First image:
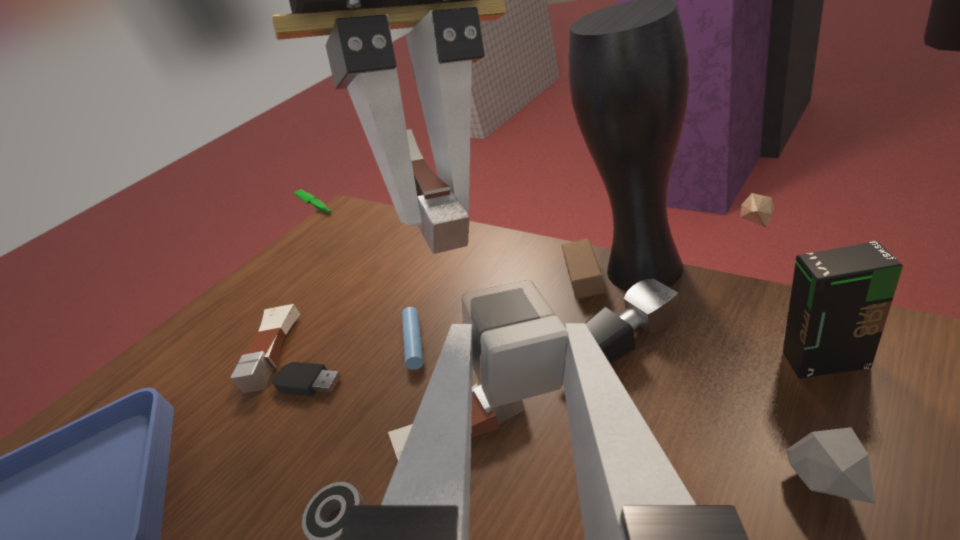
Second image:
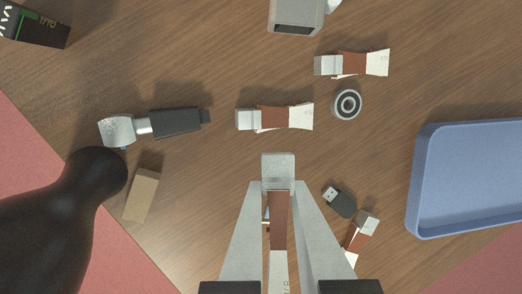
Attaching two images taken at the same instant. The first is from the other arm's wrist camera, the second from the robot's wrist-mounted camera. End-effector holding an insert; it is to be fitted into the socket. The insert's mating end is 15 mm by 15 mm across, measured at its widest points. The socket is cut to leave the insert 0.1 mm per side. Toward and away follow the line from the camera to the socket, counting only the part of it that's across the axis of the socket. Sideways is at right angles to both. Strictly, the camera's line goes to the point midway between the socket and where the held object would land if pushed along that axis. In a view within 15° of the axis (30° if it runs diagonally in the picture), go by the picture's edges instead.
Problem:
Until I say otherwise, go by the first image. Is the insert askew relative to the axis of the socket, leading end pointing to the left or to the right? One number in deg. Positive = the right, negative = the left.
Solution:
2
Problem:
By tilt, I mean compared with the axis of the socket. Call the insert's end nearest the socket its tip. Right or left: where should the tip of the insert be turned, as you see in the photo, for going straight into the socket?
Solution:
left
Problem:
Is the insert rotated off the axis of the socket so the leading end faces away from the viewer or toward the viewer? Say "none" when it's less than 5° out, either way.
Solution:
away
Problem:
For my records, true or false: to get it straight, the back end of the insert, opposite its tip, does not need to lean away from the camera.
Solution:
False
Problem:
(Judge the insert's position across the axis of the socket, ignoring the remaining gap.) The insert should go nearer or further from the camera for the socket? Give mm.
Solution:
Nearer, 3.9 mm.
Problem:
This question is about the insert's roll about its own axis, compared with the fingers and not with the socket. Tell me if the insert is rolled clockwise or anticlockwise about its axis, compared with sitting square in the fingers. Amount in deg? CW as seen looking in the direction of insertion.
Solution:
1° anticlockwise
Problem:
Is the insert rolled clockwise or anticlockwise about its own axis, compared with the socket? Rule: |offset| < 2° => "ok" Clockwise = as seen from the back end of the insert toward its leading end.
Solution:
ok
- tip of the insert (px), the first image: x=451, y=235
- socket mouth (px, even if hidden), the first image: x=497, y=314
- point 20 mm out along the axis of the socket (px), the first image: x=476, y=276
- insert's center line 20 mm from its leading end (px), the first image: x=433, y=206
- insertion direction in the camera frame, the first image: [0.31, 0.53, -0.79]
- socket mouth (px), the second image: x=293, y=29
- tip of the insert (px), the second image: x=276, y=153
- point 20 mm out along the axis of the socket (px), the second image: x=287, y=79
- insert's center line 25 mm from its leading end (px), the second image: x=277, y=206
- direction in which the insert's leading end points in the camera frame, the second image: [-0.01, -1.00, -0.04]
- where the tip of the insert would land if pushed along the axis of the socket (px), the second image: x=290, y=31
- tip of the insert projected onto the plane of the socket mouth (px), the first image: x=500, y=323
